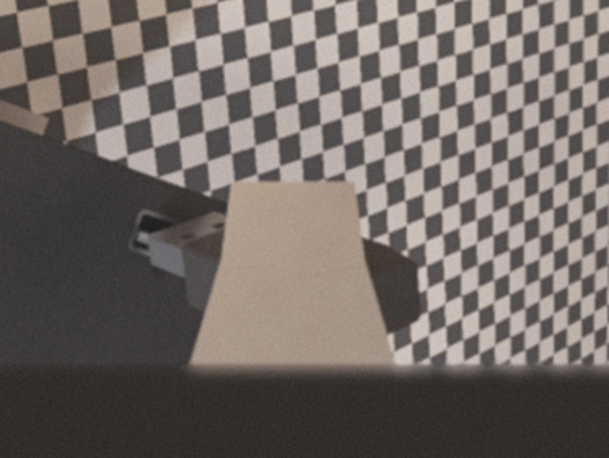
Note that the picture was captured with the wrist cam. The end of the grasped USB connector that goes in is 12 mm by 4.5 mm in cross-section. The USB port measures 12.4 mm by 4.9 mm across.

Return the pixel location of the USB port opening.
(169,239)
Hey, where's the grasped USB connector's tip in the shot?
(183,237)
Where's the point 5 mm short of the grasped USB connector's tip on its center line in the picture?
(203,245)
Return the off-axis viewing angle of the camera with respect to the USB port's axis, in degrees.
39
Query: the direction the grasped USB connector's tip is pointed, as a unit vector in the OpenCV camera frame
[-0.63, -0.19, 0.75]
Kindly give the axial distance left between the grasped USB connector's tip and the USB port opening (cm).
0.3
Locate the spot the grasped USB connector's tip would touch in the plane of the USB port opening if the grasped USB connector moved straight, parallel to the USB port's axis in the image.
(172,233)
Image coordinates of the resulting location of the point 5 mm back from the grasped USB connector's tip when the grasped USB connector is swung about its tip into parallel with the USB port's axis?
(204,245)
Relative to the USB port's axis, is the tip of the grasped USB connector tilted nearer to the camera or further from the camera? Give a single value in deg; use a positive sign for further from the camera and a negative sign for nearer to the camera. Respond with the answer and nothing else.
2
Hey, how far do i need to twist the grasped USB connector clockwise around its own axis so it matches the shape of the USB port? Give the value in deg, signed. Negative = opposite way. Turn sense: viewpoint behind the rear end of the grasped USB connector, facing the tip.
32
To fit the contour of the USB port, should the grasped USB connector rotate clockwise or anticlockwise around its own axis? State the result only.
clockwise
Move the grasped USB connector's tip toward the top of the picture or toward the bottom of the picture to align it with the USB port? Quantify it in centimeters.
0.1 cm down
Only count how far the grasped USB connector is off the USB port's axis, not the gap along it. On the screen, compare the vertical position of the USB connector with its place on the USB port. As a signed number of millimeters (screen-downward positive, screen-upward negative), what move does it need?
+1 mm
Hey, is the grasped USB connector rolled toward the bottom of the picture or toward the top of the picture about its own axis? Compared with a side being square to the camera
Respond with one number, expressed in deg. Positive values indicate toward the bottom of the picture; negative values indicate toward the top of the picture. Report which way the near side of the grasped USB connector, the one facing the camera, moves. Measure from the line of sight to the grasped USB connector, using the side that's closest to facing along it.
34
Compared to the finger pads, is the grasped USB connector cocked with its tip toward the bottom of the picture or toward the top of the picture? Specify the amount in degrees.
9° down
